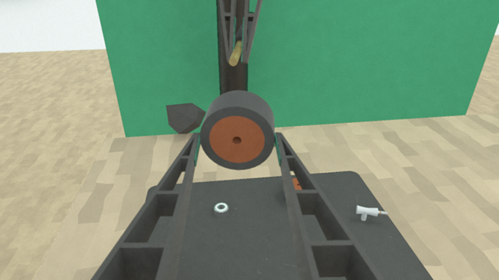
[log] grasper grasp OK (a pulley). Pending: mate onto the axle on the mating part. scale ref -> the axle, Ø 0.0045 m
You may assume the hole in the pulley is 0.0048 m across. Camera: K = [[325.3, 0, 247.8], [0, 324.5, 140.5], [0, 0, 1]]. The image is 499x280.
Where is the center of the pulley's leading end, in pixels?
(240, 121)

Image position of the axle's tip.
(233, 61)

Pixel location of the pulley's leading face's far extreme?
(232, 148)

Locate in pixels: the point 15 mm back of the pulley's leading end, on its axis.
(237, 134)

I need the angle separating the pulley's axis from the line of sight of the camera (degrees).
29

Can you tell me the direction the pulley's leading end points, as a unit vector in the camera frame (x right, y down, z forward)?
[0.06, -0.54, 0.84]

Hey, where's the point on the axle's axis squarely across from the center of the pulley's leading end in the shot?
(232, 62)

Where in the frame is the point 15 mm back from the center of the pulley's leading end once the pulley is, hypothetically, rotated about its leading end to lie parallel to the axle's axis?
(237, 133)

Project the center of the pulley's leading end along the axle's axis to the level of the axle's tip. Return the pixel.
(240, 120)

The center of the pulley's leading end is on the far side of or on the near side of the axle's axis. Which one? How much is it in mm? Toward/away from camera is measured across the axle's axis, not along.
31.9 mm to the far side
